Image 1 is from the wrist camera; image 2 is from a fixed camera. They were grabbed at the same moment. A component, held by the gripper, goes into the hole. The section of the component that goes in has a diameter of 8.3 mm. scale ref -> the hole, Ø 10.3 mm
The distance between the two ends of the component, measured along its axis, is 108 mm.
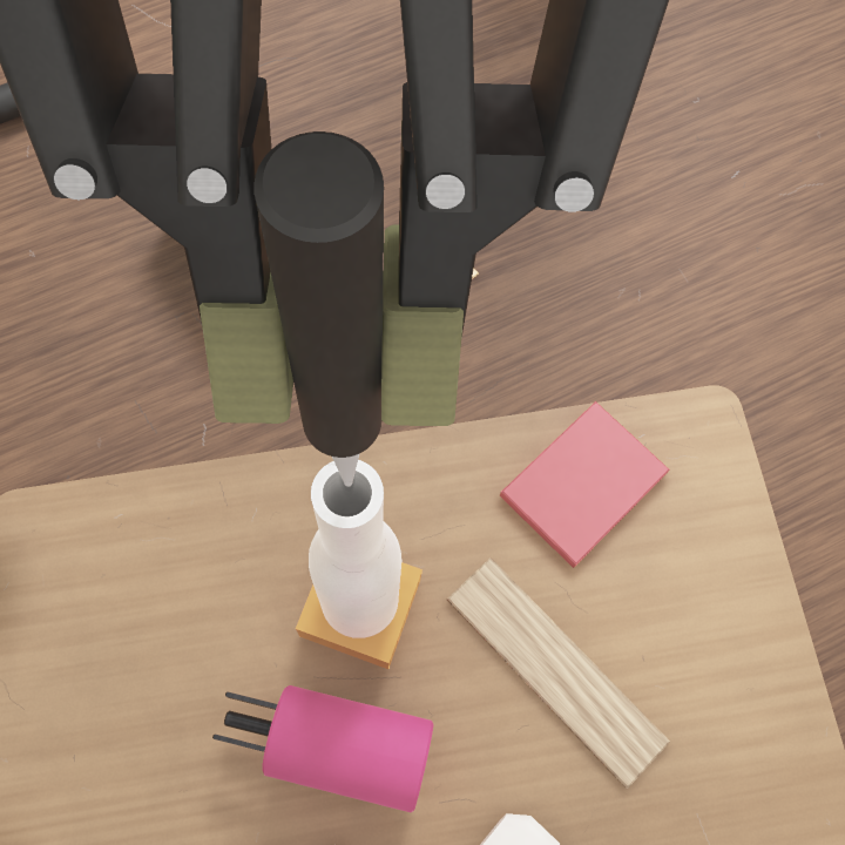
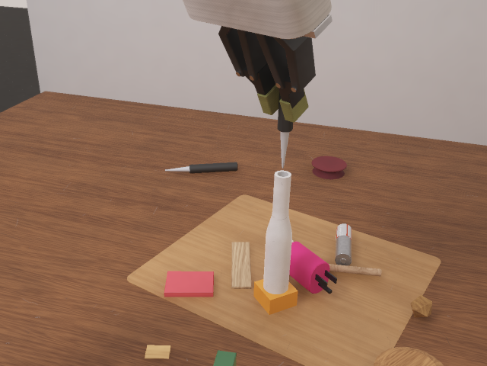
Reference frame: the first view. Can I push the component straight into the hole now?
Yes. It's lined up and straight, so guide it straight in.
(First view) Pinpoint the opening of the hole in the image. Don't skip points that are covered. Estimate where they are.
[347, 492]
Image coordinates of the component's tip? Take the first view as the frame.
[348, 482]
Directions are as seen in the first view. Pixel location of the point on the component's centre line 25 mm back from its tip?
[344, 442]
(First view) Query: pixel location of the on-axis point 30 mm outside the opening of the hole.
[341, 447]
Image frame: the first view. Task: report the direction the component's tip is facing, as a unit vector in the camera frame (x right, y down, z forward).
[-0.04, 0.35, 0.94]
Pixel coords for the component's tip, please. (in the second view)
[282, 167]
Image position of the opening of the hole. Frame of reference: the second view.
[282, 174]
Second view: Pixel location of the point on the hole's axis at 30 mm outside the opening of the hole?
[284, 143]
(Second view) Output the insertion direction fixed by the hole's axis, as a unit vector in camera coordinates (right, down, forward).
[-0.02, 0.89, 0.46]
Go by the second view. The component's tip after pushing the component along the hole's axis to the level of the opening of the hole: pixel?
[282, 174]
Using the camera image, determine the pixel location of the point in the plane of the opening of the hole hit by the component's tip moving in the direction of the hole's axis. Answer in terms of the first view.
[349, 491]
